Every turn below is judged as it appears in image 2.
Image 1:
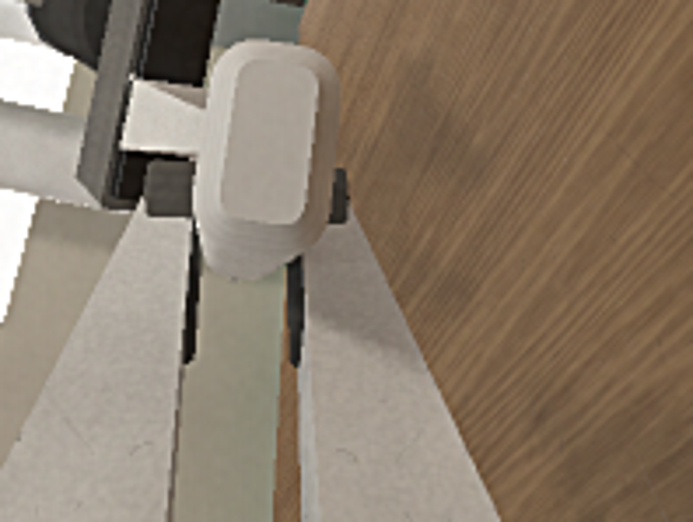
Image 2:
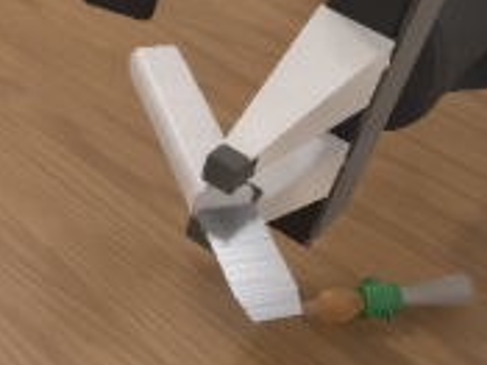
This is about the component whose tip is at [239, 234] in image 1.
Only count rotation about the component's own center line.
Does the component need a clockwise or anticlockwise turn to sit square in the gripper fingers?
clockwise
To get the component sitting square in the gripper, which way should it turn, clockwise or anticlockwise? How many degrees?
6 degrees clockwise
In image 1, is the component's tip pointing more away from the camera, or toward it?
away
